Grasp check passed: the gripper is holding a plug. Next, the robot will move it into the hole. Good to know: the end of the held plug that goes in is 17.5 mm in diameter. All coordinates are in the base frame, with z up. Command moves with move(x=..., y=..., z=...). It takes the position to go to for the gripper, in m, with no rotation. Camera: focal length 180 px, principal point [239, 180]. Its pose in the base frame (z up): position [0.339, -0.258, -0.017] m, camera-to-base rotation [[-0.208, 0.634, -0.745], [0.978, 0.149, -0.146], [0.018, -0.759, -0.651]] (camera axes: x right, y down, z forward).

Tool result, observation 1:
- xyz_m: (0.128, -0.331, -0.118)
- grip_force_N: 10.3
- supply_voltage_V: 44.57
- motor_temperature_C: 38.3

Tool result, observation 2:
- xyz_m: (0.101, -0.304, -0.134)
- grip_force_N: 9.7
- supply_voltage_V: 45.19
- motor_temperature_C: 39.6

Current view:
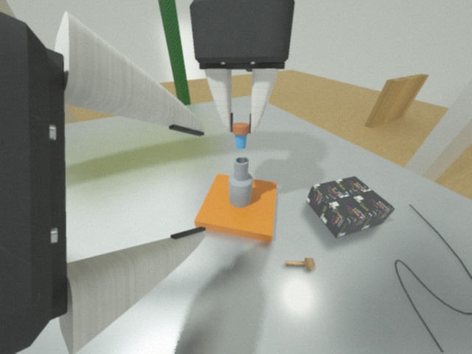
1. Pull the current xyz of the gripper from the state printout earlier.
(0.101, -0.304, -0.134)

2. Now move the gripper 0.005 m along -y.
move(x=0.101, y=-0.309, z=-0.134)
